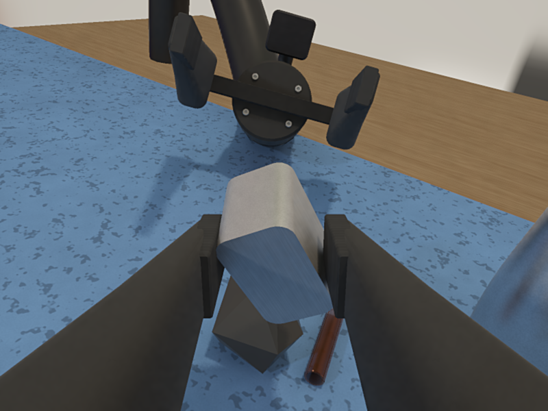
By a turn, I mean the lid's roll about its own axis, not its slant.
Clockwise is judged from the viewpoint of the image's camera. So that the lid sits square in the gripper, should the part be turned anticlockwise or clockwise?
Clockwise

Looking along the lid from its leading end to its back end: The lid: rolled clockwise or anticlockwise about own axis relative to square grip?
Clockwise

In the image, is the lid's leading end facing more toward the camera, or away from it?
Away

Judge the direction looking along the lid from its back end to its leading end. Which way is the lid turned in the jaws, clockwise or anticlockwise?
Anticlockwise
